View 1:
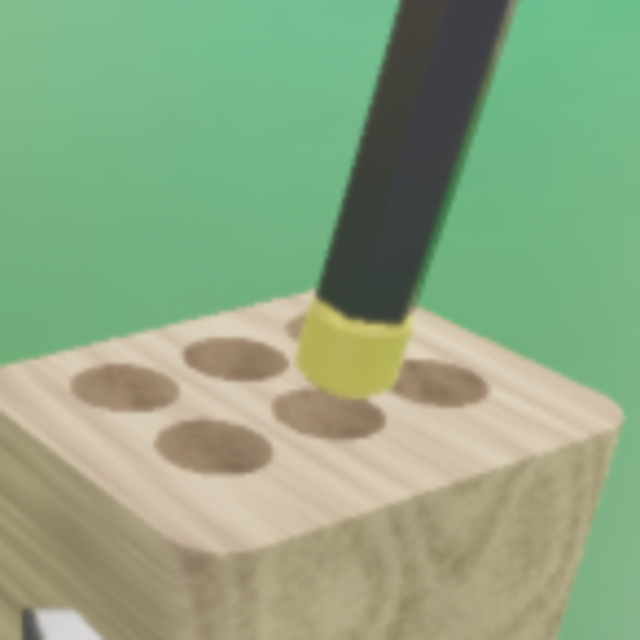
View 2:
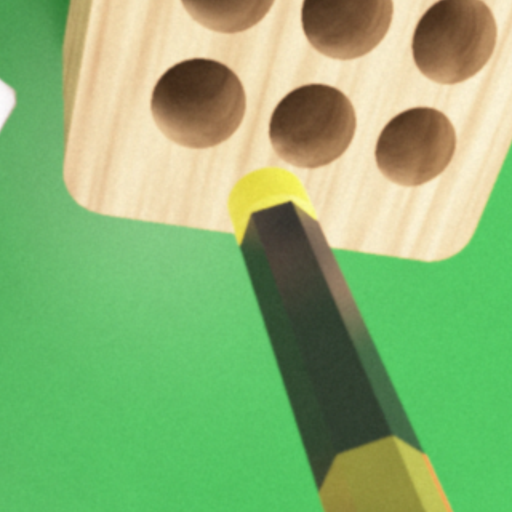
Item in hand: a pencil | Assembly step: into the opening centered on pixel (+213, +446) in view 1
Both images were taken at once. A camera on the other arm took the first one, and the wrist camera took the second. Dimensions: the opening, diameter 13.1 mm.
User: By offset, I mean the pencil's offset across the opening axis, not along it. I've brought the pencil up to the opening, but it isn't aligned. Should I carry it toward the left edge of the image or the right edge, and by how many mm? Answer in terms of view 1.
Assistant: The left edge, 12 mm

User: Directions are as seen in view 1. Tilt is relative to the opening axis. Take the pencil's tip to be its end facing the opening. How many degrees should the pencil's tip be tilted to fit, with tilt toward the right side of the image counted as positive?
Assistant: 6.2°

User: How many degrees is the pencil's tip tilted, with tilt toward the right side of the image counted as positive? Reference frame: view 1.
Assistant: -6.2°

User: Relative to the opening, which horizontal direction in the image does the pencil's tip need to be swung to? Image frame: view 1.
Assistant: Right

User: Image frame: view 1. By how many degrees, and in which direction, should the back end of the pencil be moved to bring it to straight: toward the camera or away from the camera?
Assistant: 2.7°, away from the camera
